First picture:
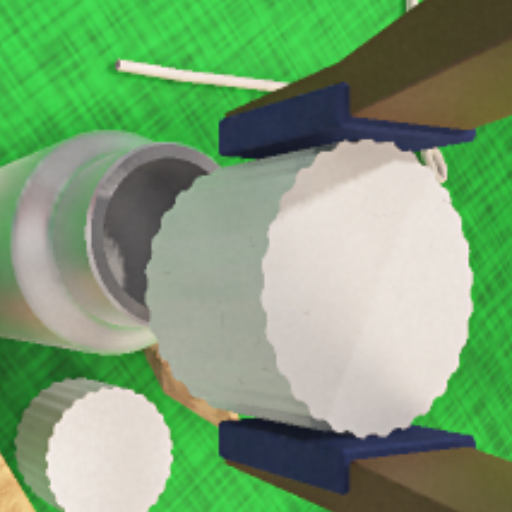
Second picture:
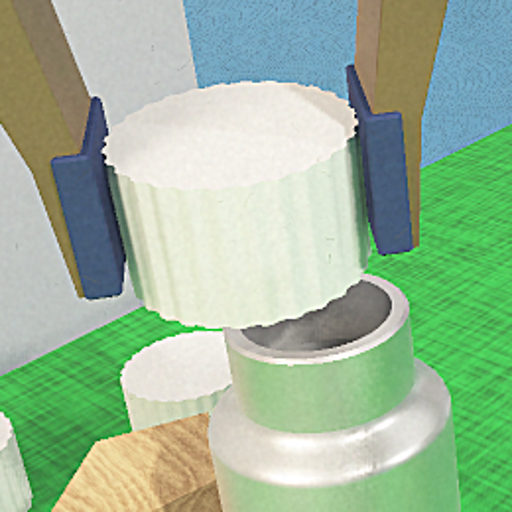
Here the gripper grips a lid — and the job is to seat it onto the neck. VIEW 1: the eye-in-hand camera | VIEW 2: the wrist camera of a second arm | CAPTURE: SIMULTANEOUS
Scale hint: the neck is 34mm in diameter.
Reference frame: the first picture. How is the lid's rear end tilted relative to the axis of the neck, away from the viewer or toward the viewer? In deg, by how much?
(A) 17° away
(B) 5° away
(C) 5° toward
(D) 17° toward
B

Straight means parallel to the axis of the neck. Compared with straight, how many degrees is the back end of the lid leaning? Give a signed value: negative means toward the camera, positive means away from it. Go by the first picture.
+5°

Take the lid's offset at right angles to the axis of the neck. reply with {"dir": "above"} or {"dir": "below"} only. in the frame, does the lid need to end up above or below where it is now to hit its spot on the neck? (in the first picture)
{"dir": "above"}

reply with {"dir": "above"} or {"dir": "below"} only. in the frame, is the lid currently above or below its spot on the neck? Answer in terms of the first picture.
{"dir": "below"}

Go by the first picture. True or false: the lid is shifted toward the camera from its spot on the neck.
False
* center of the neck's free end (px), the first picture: (172, 235)
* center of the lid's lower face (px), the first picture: (247, 288)
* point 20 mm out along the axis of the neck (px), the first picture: (243, 227)
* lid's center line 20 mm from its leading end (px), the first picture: (348, 288)
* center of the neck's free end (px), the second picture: (315, 311)
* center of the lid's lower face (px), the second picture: (252, 261)
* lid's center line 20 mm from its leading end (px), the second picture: (235, 155)
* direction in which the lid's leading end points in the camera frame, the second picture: [0.05, 0.85, 0.52]
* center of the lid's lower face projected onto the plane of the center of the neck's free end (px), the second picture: (264, 333)
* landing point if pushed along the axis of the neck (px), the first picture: (196, 288)

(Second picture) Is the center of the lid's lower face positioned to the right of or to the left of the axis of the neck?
left
